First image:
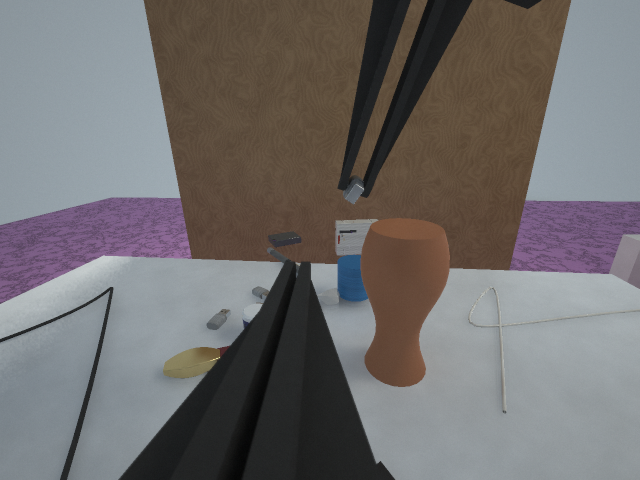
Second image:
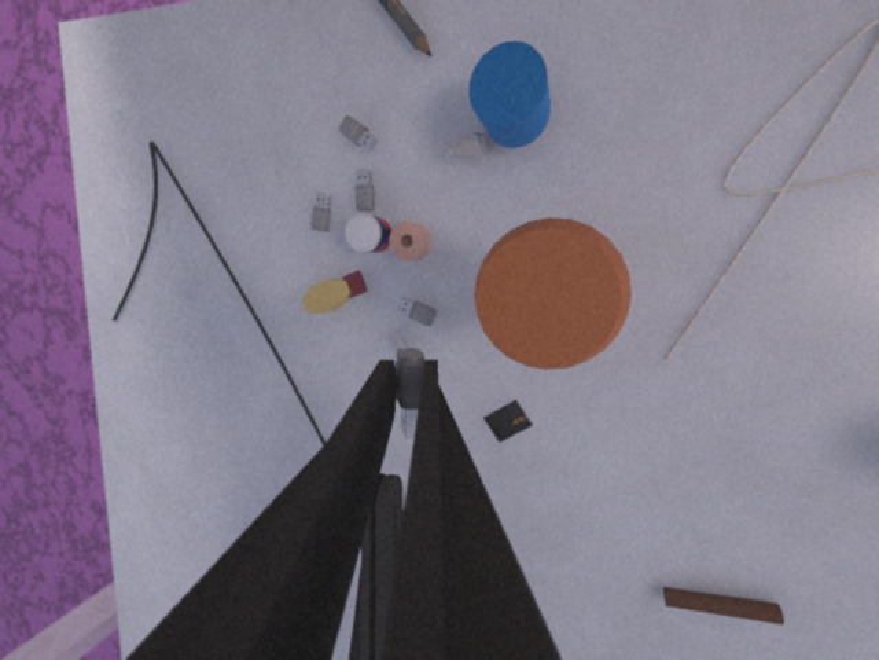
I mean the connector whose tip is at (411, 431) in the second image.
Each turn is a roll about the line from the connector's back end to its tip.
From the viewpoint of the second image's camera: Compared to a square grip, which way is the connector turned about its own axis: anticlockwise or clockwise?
anticlockwise
